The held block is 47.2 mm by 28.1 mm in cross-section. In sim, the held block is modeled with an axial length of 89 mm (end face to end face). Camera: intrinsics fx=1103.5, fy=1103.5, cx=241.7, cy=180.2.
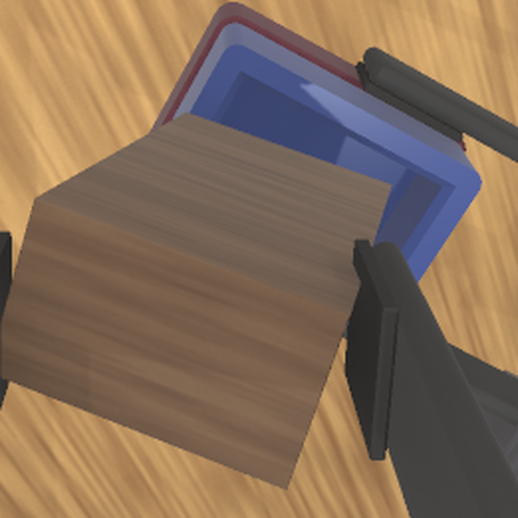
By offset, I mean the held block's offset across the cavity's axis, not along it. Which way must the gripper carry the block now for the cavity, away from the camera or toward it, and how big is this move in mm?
Away from the camera, 2.8 mm.

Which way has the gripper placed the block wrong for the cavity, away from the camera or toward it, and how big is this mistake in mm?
Toward the camera, 2.8 mm.

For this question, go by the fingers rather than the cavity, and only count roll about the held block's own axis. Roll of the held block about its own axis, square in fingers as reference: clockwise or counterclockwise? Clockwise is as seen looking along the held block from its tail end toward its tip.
clockwise

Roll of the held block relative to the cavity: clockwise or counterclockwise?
counterclockwise

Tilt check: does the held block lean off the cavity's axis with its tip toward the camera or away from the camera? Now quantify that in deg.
away, 11°

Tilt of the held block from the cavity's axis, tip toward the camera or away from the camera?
away

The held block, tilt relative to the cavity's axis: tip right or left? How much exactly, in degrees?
right, 11°

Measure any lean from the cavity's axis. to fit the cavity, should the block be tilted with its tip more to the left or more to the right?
left
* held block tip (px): (268, 207)
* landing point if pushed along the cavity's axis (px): (266, 194)
